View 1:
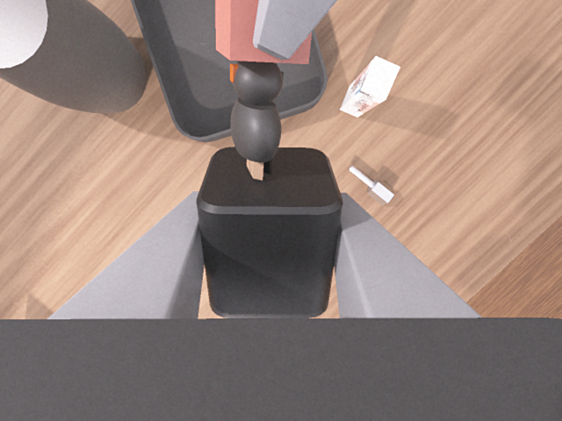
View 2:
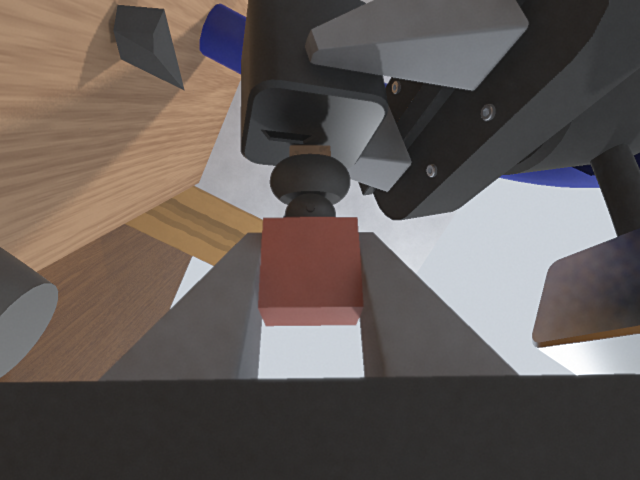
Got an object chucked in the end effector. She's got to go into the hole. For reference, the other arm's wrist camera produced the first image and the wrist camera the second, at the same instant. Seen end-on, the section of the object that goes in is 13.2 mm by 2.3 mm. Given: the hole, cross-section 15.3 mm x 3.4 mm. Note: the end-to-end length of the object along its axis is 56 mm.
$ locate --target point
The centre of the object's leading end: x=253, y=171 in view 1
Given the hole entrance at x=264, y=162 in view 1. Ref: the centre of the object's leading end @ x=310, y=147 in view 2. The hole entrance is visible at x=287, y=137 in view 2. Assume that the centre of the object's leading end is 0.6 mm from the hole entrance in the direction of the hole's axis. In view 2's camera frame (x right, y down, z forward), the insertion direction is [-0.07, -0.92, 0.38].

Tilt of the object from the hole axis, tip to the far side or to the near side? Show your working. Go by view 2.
If it were straight, the object would be seen about 54° from end-on
It's seen about 50° from end-on
Its rear end leans 54 - 50 = 4° to the near side, so its tip points to the far side
Answer: Far side
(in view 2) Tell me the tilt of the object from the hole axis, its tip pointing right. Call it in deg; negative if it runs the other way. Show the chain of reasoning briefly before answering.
Tip at x=310, y=147
50 mm back along its center line: x=310, y=295
If it were straight, that would be at x=321, y=298
The difference has a component of 10.2 px left
At about 3.69 px/mm, that's 10.2 / 3.69 = 2.8 mm
Its rear end leans asin(2.8 / 50) = 3° that way, so its tip points right
Answer: 3
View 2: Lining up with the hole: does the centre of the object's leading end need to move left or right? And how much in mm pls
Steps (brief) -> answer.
Tip at x=310, y=147, hole at x=287, y=137
Gap along the axis ≈ 0.6 mm
Pushed straight in, it lands at x=309, y=146
Its miss has a component of 21.6 px right
Scale that way ≈ 3.14 px/mm
Offset = 21.6 / 3.14 = 6.9 mm
Answer: Left, 6.9 mm
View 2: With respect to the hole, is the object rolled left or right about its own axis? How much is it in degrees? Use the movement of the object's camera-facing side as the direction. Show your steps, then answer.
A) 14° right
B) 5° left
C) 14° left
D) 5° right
Across its tip, its midline runs from x=291, y=147 to x=328, y=147
Matched to the hole, that would run from x=292, y=144 to x=327, y=150
So it's rolled about 14° left
Answer: C
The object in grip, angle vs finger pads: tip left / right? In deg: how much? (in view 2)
0°
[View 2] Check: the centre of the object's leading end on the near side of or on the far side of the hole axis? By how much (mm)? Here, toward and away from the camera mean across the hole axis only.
Far side, 4.9 mm
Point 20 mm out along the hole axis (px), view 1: x=263, y=97
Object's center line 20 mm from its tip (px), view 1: x=256, y=101
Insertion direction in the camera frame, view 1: [-0.02, 0.84, 0.54]
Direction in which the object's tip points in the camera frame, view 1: [-0.07, 0.87, 0.48]
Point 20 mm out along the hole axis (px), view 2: x=290, y=193
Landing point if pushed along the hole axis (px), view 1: x=253, y=173
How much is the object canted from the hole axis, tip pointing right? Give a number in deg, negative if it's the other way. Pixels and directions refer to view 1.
-3
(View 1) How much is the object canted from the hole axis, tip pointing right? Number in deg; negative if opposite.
-3
